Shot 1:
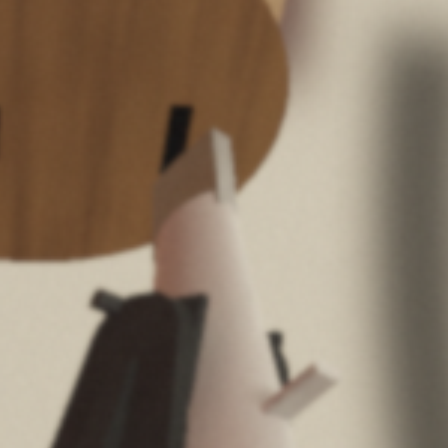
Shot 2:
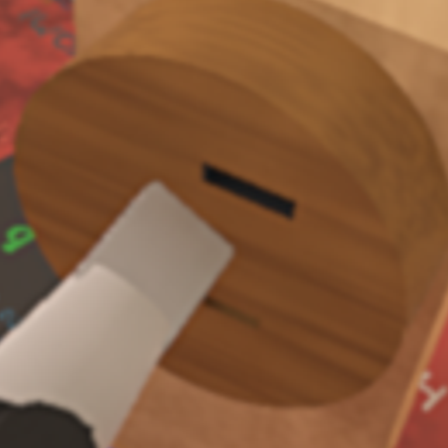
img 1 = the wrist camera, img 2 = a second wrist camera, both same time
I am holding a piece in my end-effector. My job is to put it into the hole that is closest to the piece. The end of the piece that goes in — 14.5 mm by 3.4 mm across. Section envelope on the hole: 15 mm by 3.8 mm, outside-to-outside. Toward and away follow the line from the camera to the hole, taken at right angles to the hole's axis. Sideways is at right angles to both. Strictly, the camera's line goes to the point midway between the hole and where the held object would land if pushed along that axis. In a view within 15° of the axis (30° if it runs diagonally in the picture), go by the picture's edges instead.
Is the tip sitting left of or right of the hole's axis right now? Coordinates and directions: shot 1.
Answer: Right
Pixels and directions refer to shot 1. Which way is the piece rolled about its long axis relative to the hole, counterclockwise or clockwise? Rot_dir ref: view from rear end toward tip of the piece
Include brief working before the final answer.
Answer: Across its tip, its midline runs from [182, 155] to [199, 164]
Matched to the hole, that would run from [180, 159] to [201, 161]
So it's rolled about 30° clockwise
Answer: Clockwise
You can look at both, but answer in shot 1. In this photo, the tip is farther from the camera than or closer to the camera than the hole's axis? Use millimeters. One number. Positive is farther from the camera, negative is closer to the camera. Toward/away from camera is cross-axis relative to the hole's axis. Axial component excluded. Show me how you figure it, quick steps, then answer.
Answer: Shot 1: tip at [190, 160], hole at [176, 140]
Shot 2: tip at [190, 219], hole at [247, 191]
Let g be the gap along the axis, d the offset away from shot 1's camera, and s the offset to the right in shot 1
s ≈ 1.5 mm
In shot 1 it looks 3.4 mm out along the axis: 0.62 g + 0.78 d - 0.01 s = 3.4
In shot 2 it looks 7.9 mm out along the axis: 0.73 g - 0.45 d - 0.52 s = 7.9
Solving: g = 9.8 mm, d = -3.4 mm
Answer: -3.4
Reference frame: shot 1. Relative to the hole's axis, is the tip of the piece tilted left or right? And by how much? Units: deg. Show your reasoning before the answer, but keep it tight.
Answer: Tip at [190, 160]
50 mm back along its center line: [205, 418]
If it were straight, that would be at [256, 417]
The difference has a component of 49.4 px left
At about 9.04 px/mm, that's 49.4 / 9.04 = 5.5 mm
Its rear end leans asin(5.5 / 50) = 6° that way, so its tip points right
Answer: Right, 6 deg
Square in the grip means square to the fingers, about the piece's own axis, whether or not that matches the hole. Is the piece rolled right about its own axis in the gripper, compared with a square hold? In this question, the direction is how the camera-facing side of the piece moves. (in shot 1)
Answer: No
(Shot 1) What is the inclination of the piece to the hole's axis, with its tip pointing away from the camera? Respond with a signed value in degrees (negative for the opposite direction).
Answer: 3
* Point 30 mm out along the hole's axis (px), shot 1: [206, 265]
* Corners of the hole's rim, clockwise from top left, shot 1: [170, 104], [194, 105], [181, 175], [158, 174]
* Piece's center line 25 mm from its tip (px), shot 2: [84, 357]
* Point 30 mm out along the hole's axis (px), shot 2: [135, 330]
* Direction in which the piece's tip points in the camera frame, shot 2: [0.42, -0.70, 0.58]
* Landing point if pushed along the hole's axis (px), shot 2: [225, 179]
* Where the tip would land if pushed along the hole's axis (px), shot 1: [181, 123]
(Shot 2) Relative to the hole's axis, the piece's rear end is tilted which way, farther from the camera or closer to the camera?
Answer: Farther
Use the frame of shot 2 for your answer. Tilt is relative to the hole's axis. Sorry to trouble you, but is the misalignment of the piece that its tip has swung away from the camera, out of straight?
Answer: No
